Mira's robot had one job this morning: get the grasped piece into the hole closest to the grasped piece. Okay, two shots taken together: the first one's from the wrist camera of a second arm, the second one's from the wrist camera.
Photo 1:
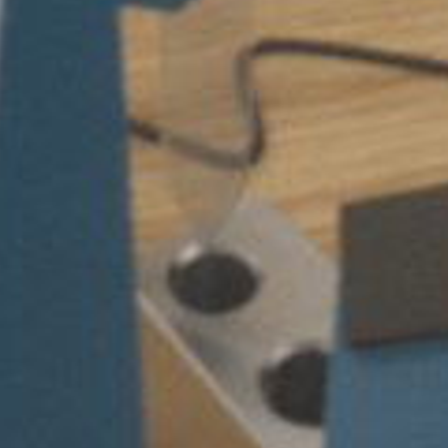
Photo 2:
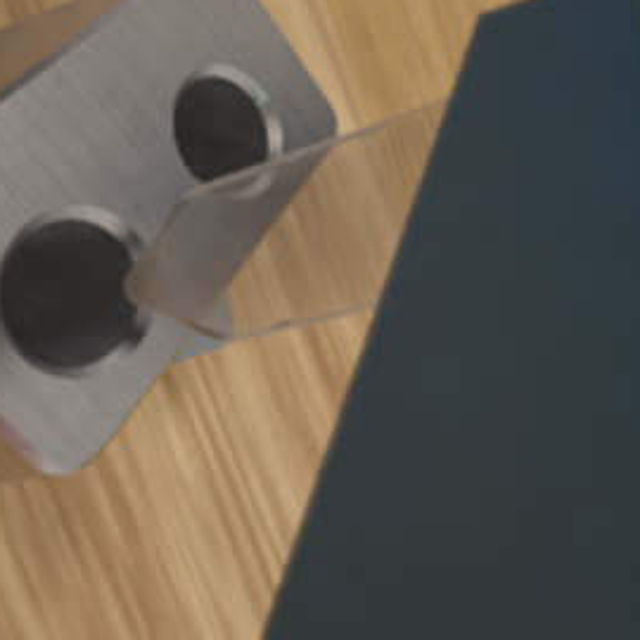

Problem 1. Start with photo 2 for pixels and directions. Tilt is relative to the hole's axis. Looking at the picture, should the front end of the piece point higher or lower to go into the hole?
higher
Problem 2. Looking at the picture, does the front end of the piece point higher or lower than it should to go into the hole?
lower
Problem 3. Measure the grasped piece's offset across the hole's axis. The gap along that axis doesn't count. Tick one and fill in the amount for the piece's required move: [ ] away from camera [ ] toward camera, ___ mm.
Away from camera, 1 mm
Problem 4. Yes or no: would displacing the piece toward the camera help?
No
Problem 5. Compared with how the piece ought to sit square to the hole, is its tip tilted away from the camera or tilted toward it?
Away from the camera
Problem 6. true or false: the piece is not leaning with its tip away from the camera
false
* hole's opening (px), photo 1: [215, 277]
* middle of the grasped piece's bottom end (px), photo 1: [207, 236]
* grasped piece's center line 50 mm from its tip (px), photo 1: [206, 59]
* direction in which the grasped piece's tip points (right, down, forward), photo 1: [-0.02, 0.89, 0.45]
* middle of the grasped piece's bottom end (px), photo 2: [142, 286]
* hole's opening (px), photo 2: [82, 289]
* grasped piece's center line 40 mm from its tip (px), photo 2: [353, 223]
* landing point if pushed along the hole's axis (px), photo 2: [76, 302]
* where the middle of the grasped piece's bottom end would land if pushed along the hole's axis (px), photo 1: [208, 274]
